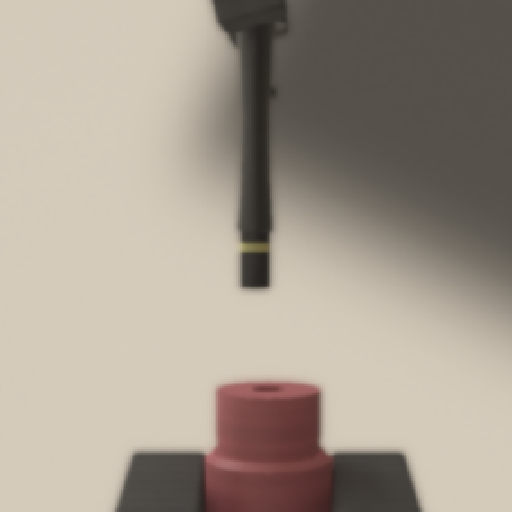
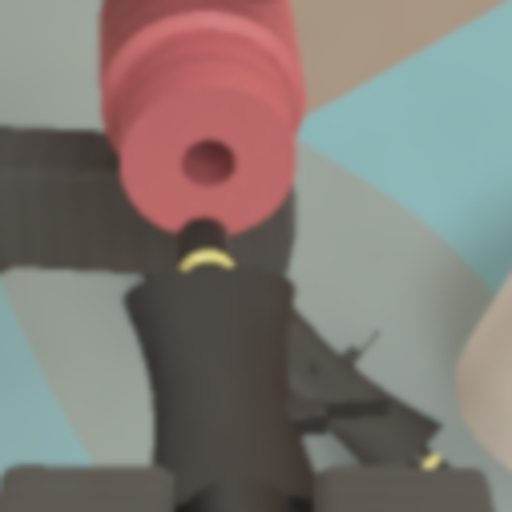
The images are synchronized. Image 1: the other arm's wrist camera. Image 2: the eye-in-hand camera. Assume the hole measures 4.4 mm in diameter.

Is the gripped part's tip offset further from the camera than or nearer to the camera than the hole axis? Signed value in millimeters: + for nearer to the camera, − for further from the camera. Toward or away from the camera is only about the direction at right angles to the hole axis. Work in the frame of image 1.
1.1
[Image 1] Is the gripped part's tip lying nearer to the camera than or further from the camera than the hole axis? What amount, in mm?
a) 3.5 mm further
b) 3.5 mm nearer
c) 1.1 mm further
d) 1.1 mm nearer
d
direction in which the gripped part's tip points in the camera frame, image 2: [-0.07, -0.60, 0.80]
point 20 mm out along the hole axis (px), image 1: (268, 236)
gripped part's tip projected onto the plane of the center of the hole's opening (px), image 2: (194, 145)
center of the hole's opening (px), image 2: (208, 163)
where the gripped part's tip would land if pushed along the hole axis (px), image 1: (255, 390)
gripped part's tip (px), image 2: (202, 238)
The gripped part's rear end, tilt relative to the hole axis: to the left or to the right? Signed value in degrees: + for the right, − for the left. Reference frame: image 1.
0
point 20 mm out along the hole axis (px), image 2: (222, 307)
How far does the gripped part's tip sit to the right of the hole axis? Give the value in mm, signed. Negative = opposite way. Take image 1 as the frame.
-1.8
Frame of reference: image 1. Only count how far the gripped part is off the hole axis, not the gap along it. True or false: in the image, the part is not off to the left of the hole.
False
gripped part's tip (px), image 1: (255, 289)
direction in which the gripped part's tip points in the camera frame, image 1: [-0.01, 0.98, 0.17]
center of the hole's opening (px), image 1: (268, 388)
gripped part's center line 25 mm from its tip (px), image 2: (228, 449)
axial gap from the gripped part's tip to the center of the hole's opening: 13.3 mm
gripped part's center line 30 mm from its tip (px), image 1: (255, 47)
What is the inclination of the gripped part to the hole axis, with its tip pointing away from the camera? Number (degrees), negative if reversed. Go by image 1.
-1
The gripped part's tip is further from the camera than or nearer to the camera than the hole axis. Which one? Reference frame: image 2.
nearer
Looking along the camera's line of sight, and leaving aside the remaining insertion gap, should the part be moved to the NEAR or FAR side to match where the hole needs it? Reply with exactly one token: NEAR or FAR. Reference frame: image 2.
FAR
